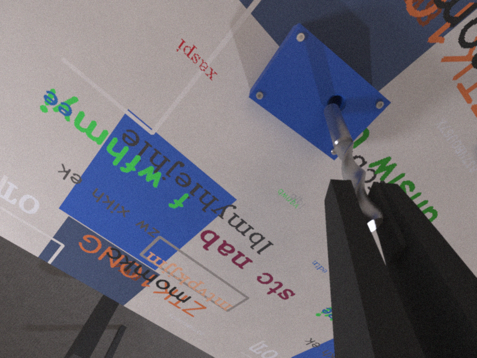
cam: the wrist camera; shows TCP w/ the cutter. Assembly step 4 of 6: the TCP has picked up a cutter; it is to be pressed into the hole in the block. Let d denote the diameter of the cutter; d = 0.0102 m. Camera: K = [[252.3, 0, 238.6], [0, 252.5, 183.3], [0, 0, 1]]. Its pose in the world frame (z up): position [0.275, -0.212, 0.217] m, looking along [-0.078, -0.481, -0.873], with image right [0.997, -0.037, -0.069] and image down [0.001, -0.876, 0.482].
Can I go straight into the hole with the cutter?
No. Swing the cutter's tail end 3° right and 11° up in the image, pivoting on its leading end. Shift the cutter 4 mm right and 3 mm up in the image. Then guide it straight in.
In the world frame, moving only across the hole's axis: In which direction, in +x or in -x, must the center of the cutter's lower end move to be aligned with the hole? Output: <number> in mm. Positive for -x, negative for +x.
-4
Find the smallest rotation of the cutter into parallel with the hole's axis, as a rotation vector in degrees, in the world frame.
[-11, 4, 0]
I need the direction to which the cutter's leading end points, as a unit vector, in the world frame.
[0.07, 0.19, -0.98]
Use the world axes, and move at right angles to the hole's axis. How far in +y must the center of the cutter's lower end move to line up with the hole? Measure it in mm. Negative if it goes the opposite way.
3
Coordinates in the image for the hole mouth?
[336, 103]
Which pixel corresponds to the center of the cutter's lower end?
[331, 110]
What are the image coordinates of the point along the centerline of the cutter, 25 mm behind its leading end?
[337, 127]
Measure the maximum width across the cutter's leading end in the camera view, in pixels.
13 px
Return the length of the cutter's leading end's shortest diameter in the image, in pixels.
11 px
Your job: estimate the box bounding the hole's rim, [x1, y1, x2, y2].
[328, 95, 344, 111]
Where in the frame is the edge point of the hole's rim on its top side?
[338, 95]
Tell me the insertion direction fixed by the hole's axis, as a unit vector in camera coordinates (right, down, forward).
[0.07, -0.48, 0.87]
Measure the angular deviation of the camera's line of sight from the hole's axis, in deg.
20°
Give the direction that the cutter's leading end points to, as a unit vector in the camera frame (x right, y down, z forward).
[0.13, -0.64, 0.76]
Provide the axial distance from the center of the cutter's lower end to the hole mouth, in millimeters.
5 mm
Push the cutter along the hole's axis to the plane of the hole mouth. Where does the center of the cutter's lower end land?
[329, 108]
